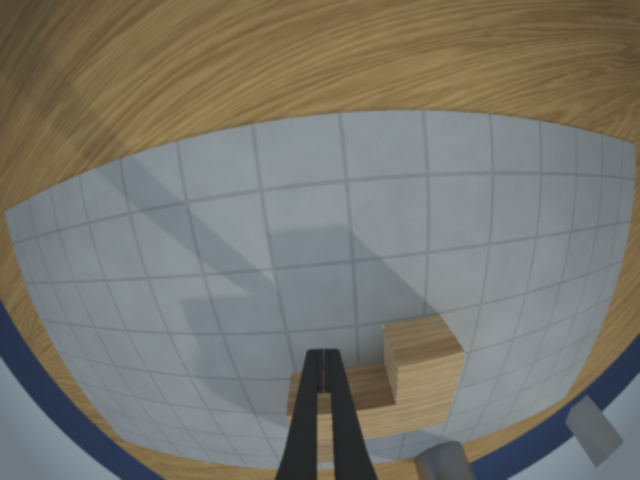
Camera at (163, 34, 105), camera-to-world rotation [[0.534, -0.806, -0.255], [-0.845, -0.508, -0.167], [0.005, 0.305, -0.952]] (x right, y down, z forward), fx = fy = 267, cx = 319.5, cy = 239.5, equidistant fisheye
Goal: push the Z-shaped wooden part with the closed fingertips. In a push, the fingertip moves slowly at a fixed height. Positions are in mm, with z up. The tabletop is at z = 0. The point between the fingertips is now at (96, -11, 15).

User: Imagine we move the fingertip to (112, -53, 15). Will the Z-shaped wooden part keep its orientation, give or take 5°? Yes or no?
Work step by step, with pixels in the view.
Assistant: The push goes from (323, 352) to (416, 360).
In the view, it goes mostly right.
The center of mass is at (369, 402).
The push's line passes above the center of mass.
Pushing right, above the center of mass, turns it clockwise.
Answer: No
